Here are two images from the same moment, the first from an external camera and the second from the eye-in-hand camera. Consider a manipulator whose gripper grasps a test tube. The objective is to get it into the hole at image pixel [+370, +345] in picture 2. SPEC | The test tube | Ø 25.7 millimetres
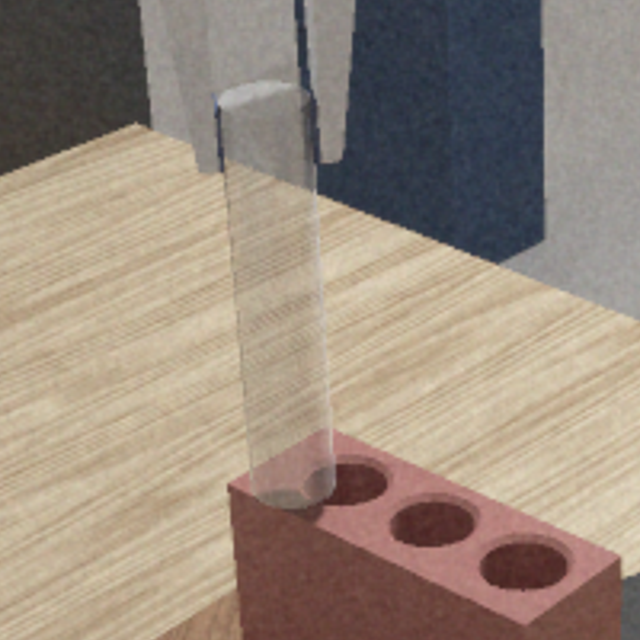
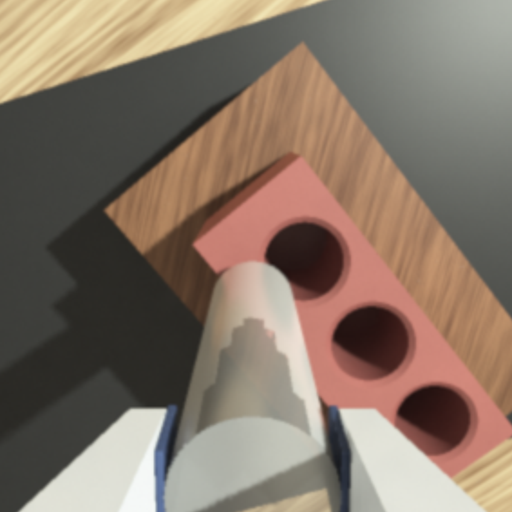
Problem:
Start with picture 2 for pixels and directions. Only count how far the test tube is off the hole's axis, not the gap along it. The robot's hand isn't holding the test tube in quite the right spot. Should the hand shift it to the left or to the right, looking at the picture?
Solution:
It should shift it to the right.
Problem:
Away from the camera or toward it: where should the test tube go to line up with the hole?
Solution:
Away from it
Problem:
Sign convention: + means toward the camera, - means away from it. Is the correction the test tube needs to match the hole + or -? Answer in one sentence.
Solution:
The correction is -.
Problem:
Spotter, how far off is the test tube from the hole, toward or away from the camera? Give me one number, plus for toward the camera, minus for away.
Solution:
+29 mm
